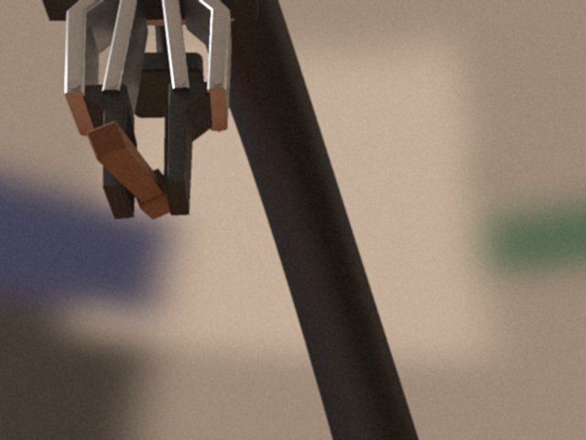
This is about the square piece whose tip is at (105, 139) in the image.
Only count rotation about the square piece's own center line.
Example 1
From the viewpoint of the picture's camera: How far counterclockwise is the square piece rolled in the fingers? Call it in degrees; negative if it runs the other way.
20
